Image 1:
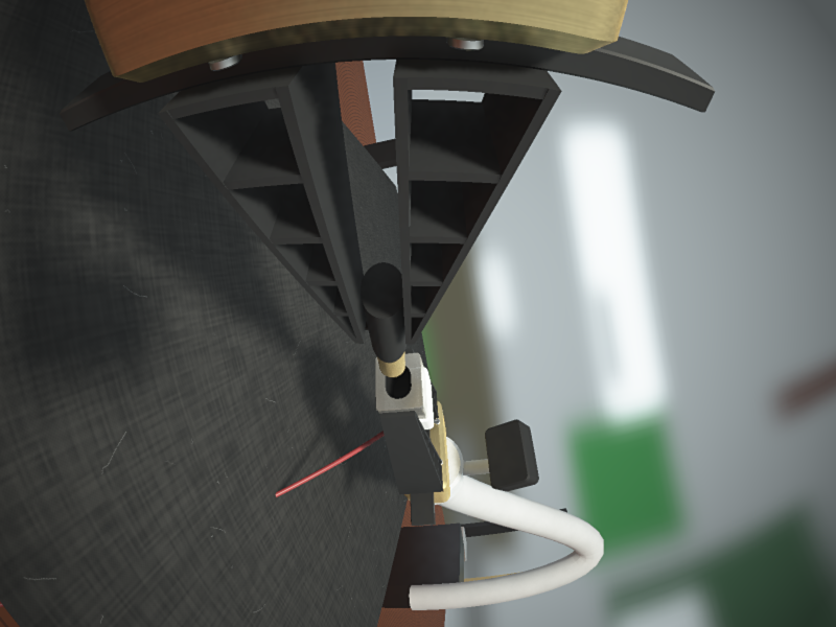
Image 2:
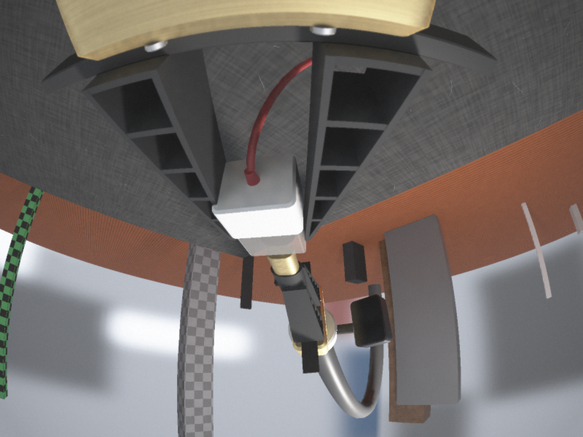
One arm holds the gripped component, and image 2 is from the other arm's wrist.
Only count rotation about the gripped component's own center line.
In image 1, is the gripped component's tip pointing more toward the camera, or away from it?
Away
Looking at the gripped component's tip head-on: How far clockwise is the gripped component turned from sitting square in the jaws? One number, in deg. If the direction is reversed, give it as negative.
4
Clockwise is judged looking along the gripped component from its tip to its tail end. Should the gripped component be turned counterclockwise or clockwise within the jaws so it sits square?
Counterclockwise
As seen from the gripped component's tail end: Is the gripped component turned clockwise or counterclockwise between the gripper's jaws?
Counterclockwise
